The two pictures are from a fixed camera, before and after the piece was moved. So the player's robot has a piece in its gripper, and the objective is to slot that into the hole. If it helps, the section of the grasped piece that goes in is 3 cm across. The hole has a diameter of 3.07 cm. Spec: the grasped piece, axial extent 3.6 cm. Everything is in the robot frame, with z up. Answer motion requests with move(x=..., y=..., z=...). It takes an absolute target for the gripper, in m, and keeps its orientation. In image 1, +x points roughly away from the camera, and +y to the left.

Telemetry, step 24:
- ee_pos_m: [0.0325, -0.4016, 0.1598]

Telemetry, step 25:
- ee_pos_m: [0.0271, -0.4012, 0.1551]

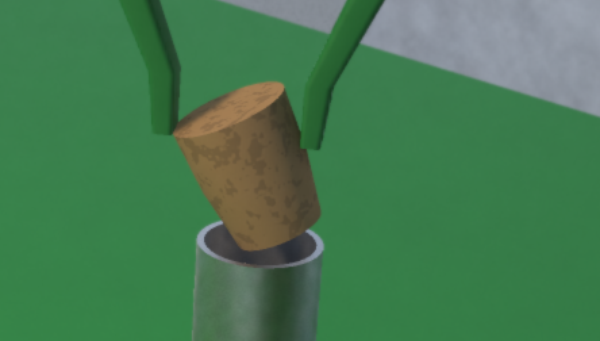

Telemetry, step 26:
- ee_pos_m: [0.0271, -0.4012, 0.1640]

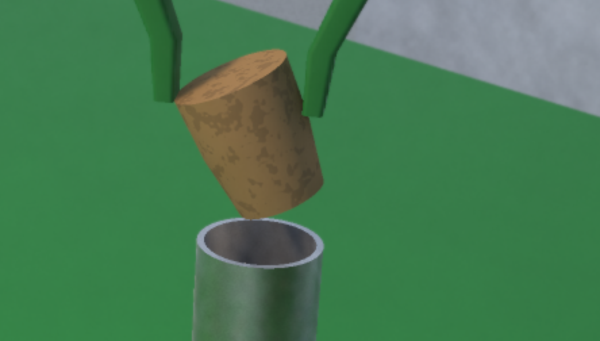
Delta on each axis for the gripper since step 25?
[0.0000, 0.0000, 0.0089]
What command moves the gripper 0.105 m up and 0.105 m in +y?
move(x=0.0271, y=-0.2962, z=0.2690)
